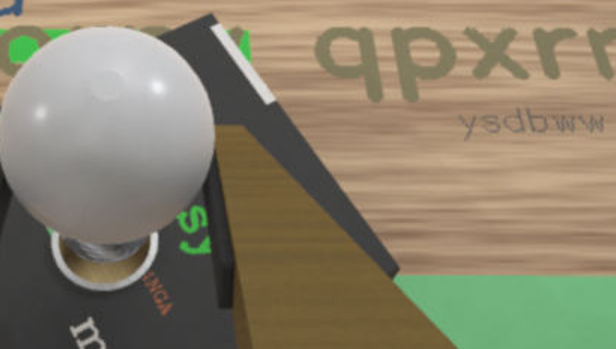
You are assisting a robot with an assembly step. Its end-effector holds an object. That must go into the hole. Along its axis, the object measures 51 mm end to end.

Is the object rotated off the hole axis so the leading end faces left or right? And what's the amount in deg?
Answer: left, 2°
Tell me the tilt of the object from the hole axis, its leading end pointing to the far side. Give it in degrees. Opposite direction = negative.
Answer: 6
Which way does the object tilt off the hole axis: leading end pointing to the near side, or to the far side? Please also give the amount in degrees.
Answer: far side, 6°
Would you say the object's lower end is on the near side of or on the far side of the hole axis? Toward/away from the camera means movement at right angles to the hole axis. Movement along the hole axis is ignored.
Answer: near side
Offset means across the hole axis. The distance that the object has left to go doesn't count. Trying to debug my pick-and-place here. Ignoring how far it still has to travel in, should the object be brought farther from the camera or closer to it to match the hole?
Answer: Farther
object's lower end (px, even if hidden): [104, 218]
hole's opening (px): [104, 239]
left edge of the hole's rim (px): [58, 243]
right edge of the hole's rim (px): [150, 235]
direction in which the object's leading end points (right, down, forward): [-0.04, 0.46, 0.88]
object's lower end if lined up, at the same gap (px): [101, 200]
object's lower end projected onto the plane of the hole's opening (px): [107, 256]
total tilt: 6°
